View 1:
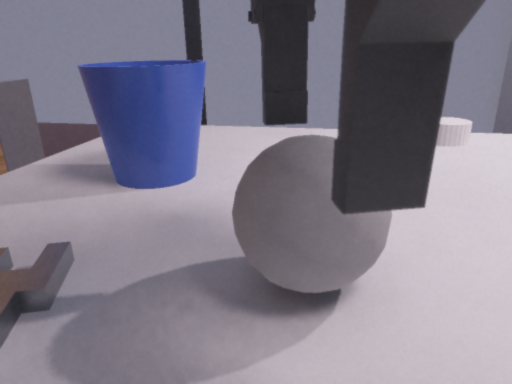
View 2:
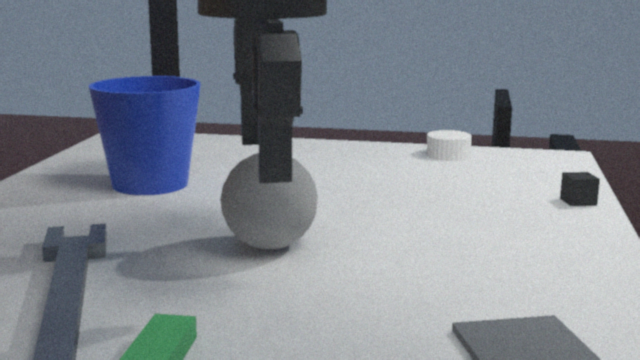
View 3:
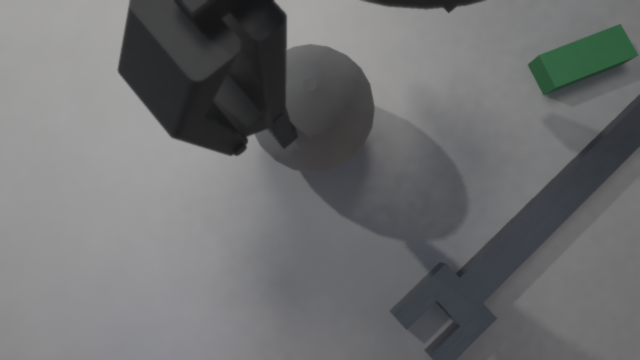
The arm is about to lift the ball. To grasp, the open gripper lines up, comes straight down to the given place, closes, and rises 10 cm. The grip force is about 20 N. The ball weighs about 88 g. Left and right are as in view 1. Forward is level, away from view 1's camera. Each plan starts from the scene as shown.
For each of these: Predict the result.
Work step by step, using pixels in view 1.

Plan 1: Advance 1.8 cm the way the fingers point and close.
Open fingertips: (286, 164) and (363, 265)
Their height above the table: 4.8 cm
Way in: a finger hits the ball at (302, 140).
Answer: A finger hits the ball on the way in.

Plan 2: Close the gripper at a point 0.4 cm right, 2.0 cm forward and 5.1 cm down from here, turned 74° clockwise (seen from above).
Open fingertips: (217, 278) and (394, 232)
Their height above the table: 1.6 cm
Way in: clear.
The fingers overlap it by 5.0 cm from their tips.
Width at the pads: 6.4 cm
Once gripped, the pads press on it about 5° from head-on.
Weight: about 88 g
Center of mass: (309, 212), 0.5 cm horizontally from the middle of where it's gripped
The pads can hold that.
Answer: It's held firmly, and lifts cleanly.

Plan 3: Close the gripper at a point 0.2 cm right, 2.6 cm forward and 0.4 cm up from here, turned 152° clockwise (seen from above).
Open fingertips: (247, 110) and (413, 144)
Their height above the table: 7.0 cm
Way in: clear.
Between the pads: nothing. They close 0.5 cm short of it.
Answer: The fingers miss it, and close on air.

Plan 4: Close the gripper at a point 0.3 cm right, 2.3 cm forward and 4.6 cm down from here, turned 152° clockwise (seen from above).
Open fingertips: (250, 208) and (399, 286)
Their height above the table: 2.1 cm
Way in: clear.
The fingers overlap it by 4.5 cm from their tips.
Width at the pads: 6.5 cm
Once gripped, the pads press on it head-on.
Weight: about 88 g
Center of mass: (309, 212), 0.2 cm horizontally from the middle of where it's gripped
The pads can hold that.
Answer: It's held firmly, and lifts cleanly.

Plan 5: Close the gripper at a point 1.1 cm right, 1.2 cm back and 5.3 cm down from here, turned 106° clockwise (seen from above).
Open fingertips: (224, 297) and (478, 312)
Their height above the table: 1.3 cm
Way in: clear.
The fingers overlap it by 3.9 cm from their tips.
They only catch its edge, so the first finger pushes it aside.
Answer: A finger catches its edge, and pushes it aside.

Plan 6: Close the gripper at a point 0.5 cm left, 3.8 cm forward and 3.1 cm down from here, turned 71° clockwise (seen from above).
Open fingertips: (198, 216) and (365, 179)
Their height above the table: 3.5 cm
Way in: clear.
The fingers overlap it by 3.0 cm from their tips.
Width at the pads: 6.3 cm
Once gripped, the pads press on it about 15° from head-on.
Weight: about 88 g
Center of mass: (309, 212), 1.5 cm horizontally from the middle of where it's gripped
The pads can hold that.
Answer: It's held firmly, and lifts cleanly.

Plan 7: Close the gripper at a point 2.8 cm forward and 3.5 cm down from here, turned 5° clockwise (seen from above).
Open fingertips: (289, 178) and (325, 265)
Their height above the table: 3.2 cm
Way in: clear.
The fingers overlap it by 3.3 cm from their tips.
Width at the pads: 6.5 cm
Once gripped, the pads press on it head-on.
Weight: about 88 g
Center of mass: (309, 212), 0.3 cm horizontally from the middle of where it's gripped
The pads can hold that.
Answer: It's held firmly, and lifts cleanly.
